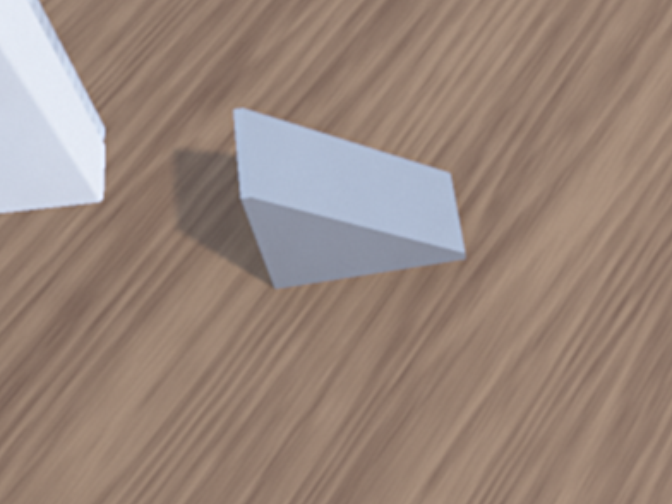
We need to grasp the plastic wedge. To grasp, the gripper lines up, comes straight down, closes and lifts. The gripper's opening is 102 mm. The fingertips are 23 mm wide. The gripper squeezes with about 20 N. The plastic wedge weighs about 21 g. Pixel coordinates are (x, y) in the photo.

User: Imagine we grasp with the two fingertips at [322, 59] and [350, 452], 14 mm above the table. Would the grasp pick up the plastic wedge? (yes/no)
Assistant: yes
